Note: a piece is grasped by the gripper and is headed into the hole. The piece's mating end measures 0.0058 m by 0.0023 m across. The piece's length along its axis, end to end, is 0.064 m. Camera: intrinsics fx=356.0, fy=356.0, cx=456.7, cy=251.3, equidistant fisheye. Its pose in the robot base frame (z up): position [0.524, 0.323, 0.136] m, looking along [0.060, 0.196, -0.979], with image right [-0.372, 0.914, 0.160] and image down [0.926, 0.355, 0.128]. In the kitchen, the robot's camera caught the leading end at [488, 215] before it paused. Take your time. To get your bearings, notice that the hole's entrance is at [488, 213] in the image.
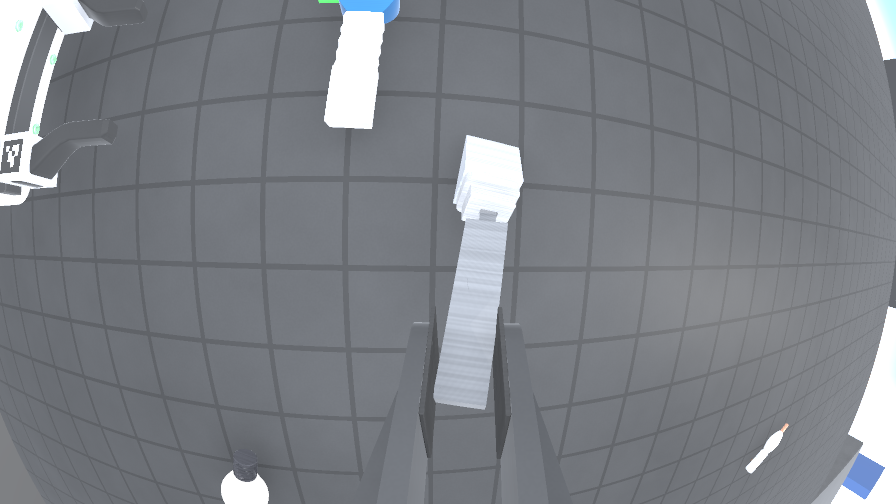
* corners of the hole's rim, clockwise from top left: [480, 208], [498, 212], [495, 218], [477, 214]
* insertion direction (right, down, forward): [0.03, -0.79, 0.61]
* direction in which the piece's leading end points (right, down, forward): [0.16, -0.83, 0.53]
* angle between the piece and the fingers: 24°
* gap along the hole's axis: 0.6 mm
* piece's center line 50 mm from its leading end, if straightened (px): [492, 351]
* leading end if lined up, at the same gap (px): [488, 214]
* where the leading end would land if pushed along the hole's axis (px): [488, 213]
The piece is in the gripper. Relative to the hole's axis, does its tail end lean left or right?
left
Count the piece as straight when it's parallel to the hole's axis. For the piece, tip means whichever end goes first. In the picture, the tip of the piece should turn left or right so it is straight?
left
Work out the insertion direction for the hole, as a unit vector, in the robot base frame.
[-0.71, -0.14, -0.69]
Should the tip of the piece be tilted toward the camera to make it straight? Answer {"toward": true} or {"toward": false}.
{"toward": false}
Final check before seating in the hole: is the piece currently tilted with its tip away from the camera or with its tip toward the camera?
It is tilted with its tip 4° toward the camera.
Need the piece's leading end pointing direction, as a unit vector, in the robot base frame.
[-0.80, -0.04, -0.60]
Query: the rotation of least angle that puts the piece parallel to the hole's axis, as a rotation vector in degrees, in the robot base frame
[-3, -7, 4]
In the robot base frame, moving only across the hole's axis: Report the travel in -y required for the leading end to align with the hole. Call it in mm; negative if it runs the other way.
0.0
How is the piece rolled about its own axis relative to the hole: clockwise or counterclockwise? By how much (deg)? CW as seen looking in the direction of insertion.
counterclockwise, 15°
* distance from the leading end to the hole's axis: 0.1 mm
